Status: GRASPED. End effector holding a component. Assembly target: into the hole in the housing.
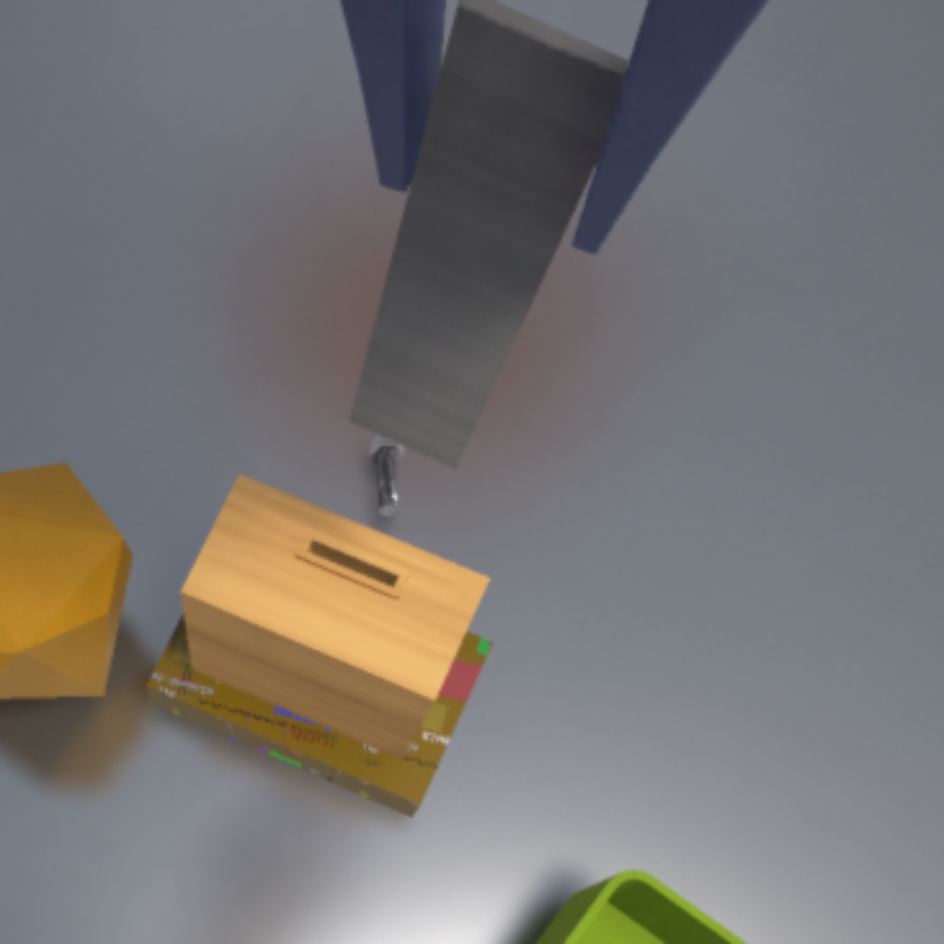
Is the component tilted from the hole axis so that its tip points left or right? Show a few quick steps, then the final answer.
Tip at [404, 440]
50 mm back along its center line: [501, 170]
If it were straight, that would be at [472, 182]
The difference has a component of 25.8 px right
At about 7.26 px/mm, that's 25.8 / 7.26 = 3.6 mm
Its top leans asin(3.6 / 50) = 4° that way, so its tip points left
So: left
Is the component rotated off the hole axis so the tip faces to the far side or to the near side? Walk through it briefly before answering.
Tip at [404, 440]
50 mm back along its center line: [501, 170]
If it were straight, that would be at [472, 182]
The difference has a component of 18.5 px to the far side
At about 6.29 px/mm, that's 18.5 / 6.29 = 2.9 mm
Its top leans asin(2.9 / 50) = 3° that way, so its tip points to the near side
So: near side
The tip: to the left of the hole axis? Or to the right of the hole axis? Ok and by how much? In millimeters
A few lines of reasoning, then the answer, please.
Tip at [404, 440], hole at [352, 562]
Gap along the axis ≈ 43.1 mm
Pushed straight in, it lands at [372, 564]
Its miss has a component of 19.4 px right
Scale that way ≈ 4.03 px/mm
Offset = 19.4 / 4.03 = 4.8 mm
So: 4.8 mm right
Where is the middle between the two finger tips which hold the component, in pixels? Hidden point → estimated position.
[503, 181]
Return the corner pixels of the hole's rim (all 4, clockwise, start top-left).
[312, 538], [398, 575], [393, 586], [306, 550]
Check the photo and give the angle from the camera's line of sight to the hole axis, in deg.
32
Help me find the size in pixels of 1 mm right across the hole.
4.0
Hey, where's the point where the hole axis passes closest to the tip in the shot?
[379, 438]
